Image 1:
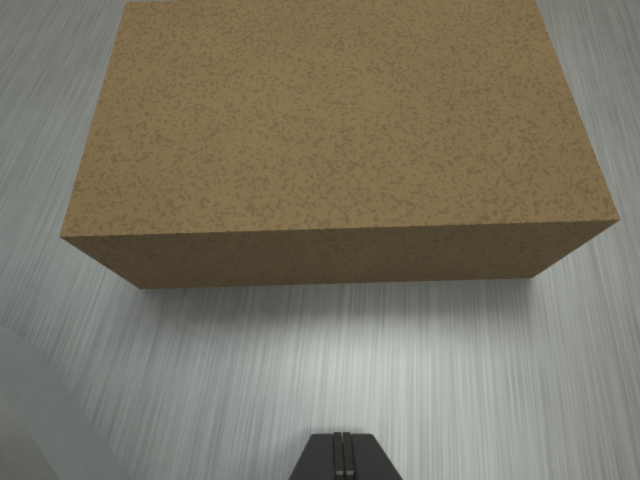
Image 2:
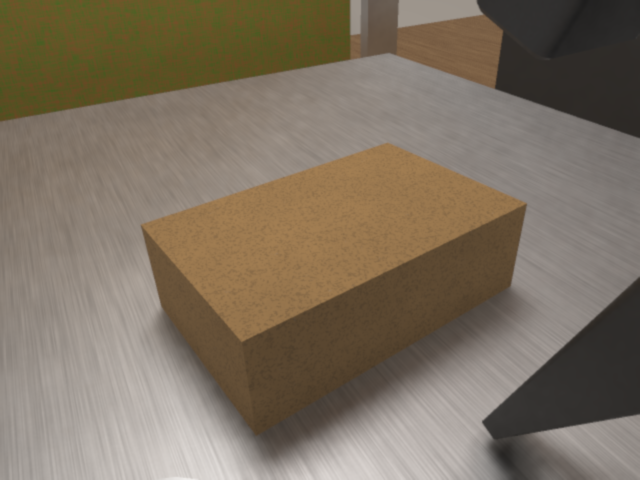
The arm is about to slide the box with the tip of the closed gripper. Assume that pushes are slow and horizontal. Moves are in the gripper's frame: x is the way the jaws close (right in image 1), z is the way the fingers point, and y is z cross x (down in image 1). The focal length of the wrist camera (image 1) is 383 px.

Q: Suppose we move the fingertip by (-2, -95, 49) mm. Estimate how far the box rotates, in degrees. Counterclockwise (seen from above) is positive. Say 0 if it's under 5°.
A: 0

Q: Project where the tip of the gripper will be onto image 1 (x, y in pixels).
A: (330, 153)

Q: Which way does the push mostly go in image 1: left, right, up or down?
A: up

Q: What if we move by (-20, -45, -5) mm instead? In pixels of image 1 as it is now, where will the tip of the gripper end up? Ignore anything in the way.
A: (272, 299)

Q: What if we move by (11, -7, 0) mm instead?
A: (377, 418)

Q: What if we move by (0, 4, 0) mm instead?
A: (342, 454)

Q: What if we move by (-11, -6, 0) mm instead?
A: (305, 424)
